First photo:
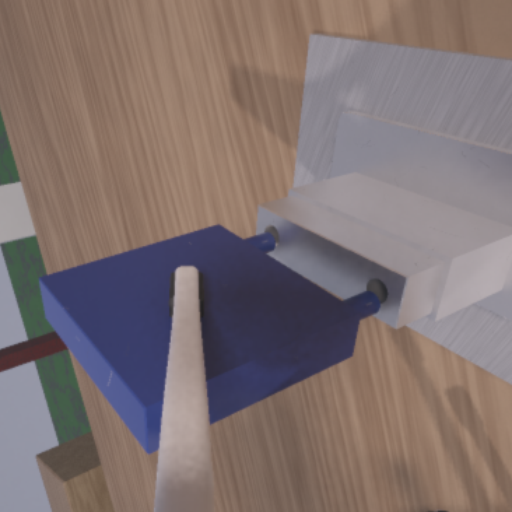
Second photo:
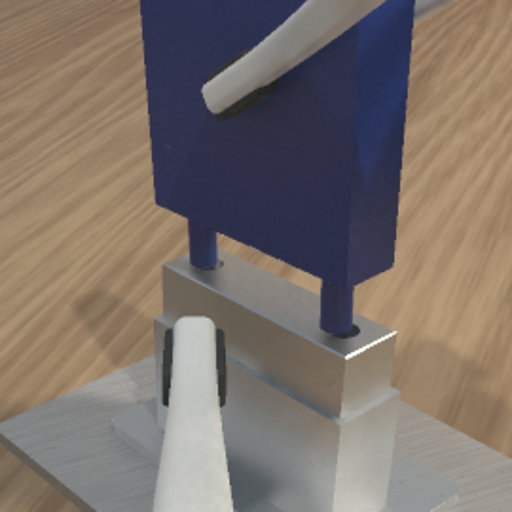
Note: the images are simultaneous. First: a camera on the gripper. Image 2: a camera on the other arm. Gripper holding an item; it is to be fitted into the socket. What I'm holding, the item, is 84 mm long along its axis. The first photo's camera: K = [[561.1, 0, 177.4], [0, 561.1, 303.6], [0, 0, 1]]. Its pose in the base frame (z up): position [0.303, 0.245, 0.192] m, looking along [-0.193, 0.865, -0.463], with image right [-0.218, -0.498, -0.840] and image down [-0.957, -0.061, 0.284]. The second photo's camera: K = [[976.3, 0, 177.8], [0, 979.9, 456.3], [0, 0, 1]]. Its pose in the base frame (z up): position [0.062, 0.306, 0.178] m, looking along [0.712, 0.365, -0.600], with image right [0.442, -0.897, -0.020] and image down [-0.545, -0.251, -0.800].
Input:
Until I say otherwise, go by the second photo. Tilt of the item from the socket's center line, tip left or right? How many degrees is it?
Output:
2 degrees right
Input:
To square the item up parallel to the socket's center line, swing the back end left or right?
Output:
right
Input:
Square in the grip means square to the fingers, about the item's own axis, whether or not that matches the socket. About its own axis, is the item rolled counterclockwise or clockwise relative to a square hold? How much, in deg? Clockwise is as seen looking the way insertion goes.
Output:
1 degree clockwise
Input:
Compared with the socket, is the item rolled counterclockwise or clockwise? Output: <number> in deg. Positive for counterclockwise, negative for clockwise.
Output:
-1
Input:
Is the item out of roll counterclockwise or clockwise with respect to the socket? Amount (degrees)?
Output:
1 degree clockwise
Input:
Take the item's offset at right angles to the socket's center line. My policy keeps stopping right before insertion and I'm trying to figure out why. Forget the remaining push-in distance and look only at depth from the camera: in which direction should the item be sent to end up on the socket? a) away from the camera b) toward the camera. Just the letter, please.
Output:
a
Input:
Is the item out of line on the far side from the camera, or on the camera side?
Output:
On the camera side, 2.0 mm.
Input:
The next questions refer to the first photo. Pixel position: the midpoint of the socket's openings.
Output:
[319, 260]
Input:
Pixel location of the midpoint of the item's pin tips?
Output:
[316, 268]
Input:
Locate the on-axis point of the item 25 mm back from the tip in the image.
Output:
[257, 290]
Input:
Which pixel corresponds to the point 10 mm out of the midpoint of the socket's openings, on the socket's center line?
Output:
[297, 268]
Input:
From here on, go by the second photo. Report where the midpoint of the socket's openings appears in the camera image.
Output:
[272, 294]
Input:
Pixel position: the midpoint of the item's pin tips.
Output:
[265, 293]
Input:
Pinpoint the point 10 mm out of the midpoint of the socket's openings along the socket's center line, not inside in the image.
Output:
[273, 258]
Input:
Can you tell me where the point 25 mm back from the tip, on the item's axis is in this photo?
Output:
[265, 198]
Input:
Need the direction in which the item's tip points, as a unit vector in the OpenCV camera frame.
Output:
[0.06, 0.79, 0.60]
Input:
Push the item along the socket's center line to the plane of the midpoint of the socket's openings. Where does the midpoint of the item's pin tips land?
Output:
[265, 298]
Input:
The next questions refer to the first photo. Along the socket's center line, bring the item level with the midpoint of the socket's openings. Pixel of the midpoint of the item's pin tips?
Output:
[319, 267]
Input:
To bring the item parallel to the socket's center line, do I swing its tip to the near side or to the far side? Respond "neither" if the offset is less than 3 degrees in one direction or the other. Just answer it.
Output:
neither
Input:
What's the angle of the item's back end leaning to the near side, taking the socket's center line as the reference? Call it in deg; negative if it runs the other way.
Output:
-2
